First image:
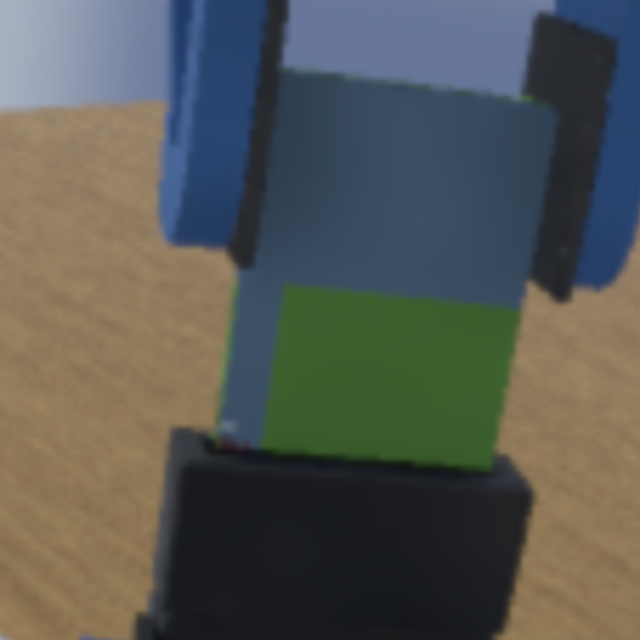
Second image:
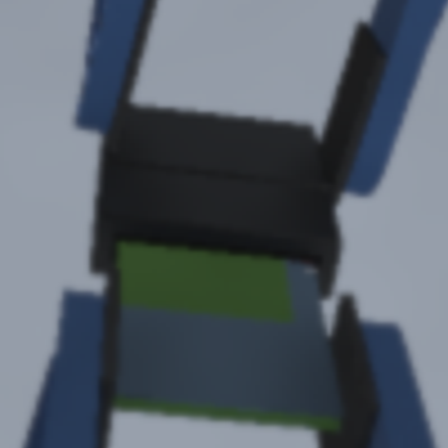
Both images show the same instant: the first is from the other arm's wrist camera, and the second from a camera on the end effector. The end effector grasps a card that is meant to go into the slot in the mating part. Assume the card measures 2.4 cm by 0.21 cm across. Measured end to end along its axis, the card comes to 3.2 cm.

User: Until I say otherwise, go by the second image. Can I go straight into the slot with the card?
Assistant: Yes. It's lined up and straight, so push it straight in.
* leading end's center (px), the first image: (354, 454)
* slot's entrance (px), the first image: (353, 456)
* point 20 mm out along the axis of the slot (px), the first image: (391, 229)
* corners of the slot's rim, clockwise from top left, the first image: (208, 439), (487, 462), (495, 473), (212, 451)
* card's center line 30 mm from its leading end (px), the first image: (409, 108)
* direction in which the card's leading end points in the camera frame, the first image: [-0.11, 0.89, 0.45]
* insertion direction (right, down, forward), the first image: [-0.11, 0.89, 0.45]
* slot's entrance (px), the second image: (216, 258)
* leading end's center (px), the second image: (216, 259)
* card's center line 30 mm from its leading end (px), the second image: (226, 403)
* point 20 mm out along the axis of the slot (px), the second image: (223, 349)
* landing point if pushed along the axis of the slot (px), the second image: (216, 258)
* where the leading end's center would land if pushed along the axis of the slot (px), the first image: (353, 456)
